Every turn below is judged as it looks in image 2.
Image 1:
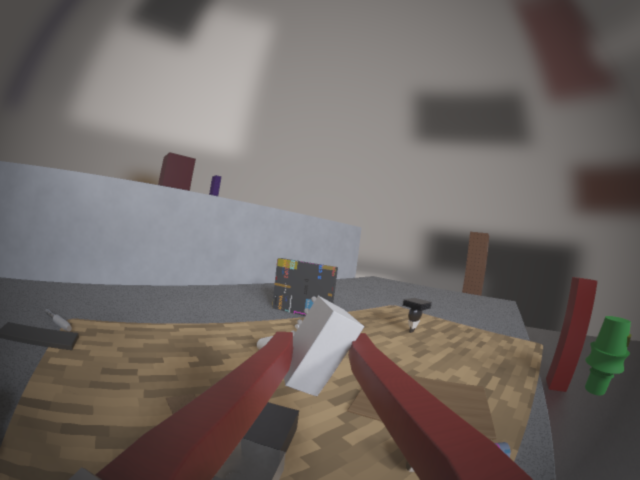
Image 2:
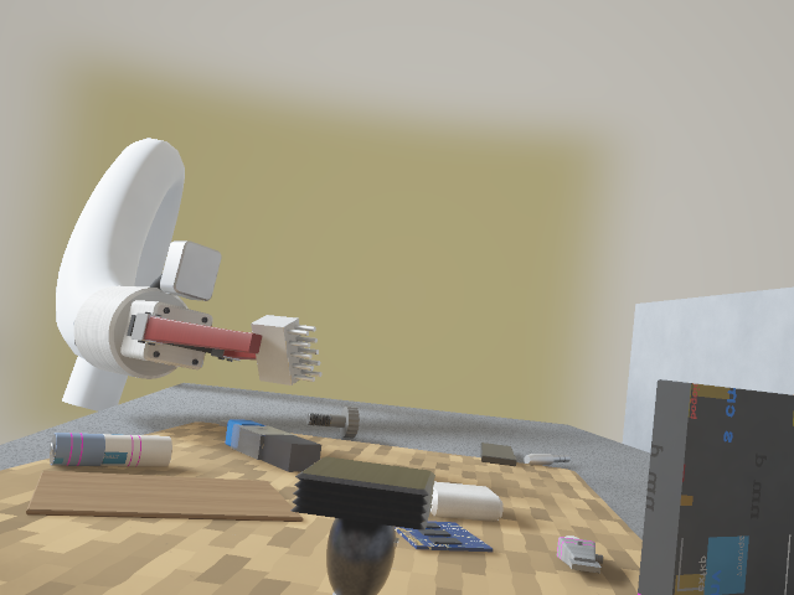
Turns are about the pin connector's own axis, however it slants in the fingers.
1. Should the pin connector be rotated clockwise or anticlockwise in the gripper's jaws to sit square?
Clockwise
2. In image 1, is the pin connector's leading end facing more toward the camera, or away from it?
Away
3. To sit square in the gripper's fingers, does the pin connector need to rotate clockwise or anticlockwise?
Clockwise
